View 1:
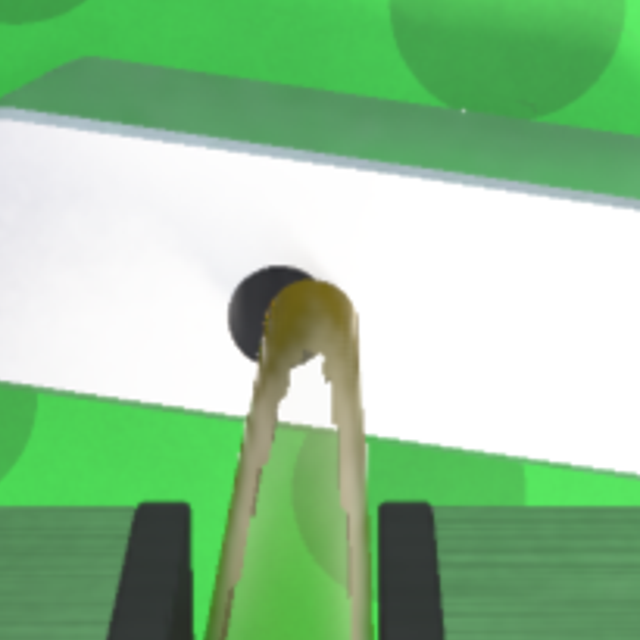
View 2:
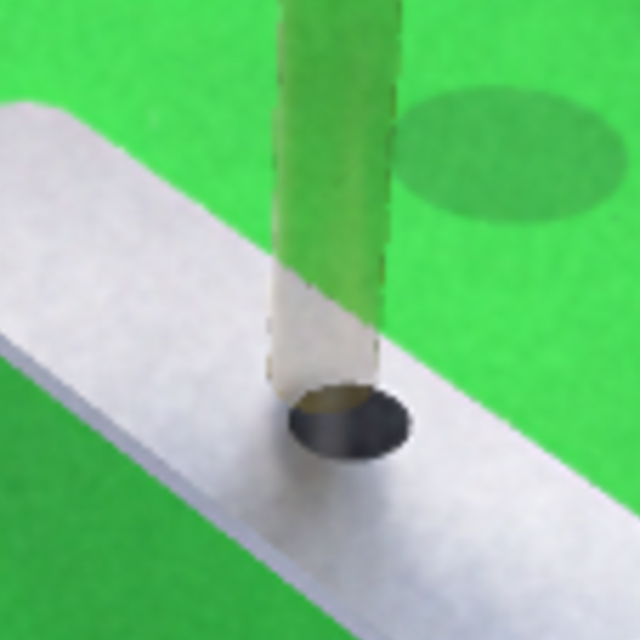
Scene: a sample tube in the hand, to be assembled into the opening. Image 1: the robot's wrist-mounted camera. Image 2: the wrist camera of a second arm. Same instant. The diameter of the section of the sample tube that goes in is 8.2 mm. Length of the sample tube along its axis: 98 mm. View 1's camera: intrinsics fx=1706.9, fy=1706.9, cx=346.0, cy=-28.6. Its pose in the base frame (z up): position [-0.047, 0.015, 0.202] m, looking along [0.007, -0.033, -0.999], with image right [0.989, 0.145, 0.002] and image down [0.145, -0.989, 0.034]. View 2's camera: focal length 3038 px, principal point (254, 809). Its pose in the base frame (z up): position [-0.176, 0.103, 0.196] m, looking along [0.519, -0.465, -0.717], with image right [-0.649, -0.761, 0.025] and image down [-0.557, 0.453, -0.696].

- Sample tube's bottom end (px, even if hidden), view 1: (312, 324)
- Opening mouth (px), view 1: (279, 317)
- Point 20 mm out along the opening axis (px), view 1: (269, 380)
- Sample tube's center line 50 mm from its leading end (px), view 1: (297, 536)
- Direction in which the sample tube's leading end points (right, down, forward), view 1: [0.00, -0.03, 1.00]
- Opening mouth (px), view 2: (349, 422)
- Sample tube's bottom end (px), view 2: (321, 382)
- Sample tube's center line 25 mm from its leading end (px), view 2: (336, 92)
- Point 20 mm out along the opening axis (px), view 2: (363, 196)
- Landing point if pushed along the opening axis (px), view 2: (320, 404)
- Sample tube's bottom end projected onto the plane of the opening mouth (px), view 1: (313, 318)

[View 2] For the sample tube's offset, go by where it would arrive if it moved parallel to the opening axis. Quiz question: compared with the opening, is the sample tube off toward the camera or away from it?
Away from it

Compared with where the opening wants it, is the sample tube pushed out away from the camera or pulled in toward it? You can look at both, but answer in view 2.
Pushed out

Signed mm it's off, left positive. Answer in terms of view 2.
2.2 mm

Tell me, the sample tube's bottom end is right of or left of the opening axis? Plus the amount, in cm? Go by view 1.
Right, 0.29 cm

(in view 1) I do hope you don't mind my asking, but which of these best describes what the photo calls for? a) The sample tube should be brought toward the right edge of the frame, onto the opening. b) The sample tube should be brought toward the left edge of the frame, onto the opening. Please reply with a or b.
b
